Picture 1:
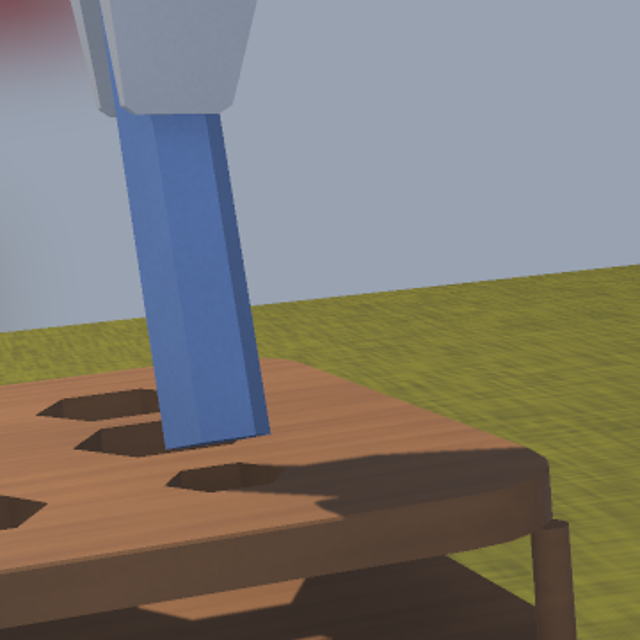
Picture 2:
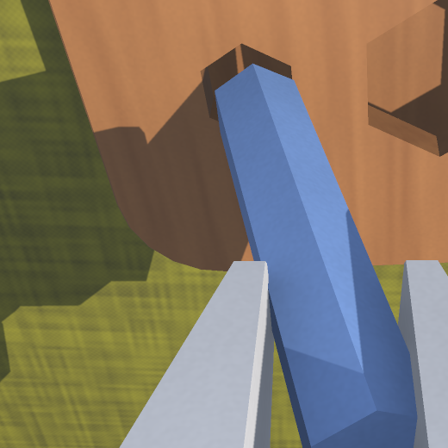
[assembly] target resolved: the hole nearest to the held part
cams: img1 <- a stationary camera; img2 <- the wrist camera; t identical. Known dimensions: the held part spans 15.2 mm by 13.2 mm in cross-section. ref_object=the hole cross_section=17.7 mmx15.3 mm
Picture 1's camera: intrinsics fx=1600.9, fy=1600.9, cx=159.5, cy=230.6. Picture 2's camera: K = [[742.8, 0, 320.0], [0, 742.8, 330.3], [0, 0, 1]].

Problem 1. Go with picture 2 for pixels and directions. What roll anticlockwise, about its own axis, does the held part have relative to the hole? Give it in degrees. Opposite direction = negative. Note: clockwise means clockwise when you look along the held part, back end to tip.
-3
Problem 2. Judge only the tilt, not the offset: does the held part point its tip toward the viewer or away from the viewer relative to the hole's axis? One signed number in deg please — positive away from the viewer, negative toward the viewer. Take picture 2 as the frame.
4
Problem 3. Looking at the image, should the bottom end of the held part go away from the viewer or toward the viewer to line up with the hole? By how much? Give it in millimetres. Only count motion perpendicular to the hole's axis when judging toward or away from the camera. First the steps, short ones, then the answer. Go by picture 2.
Picture 2: tip at (256, 106), hole at (249, 92)
Picture 1: tip at (218, 441), hole at (225, 476)
Let g be the gap along the axis, d the offset away from picture 2's camera, and s the offset to the right in picture 2
s ≈ 1.6 mm
In picture 2 it looks 2.0 mm out along the axis: 0.51 g + 0.86 d - 0.01 s = 2.0
In picture 1 it looks 4.9 mm out along the axis: 0.97 g + 0.22 s = 4.9
Solving: g = 4.7 mm, d = -0.4 mm
Answer: 0.4 mm away
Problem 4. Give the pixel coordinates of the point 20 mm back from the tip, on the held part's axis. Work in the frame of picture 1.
(197, 301)
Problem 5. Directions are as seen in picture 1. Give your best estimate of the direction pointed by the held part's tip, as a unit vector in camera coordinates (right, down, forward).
[0.15, 0.98, -0.16]
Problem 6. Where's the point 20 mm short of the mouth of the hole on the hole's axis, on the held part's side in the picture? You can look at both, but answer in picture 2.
(239, 160)
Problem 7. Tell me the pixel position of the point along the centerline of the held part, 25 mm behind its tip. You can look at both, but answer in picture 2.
(286, 193)
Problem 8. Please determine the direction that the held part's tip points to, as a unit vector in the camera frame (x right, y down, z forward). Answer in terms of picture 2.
[-0.23, -0.71, 0.67]
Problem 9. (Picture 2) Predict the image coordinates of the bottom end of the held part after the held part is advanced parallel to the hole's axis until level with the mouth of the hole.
(258, 91)
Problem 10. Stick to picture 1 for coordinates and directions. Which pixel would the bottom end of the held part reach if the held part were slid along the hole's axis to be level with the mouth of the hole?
(221, 474)
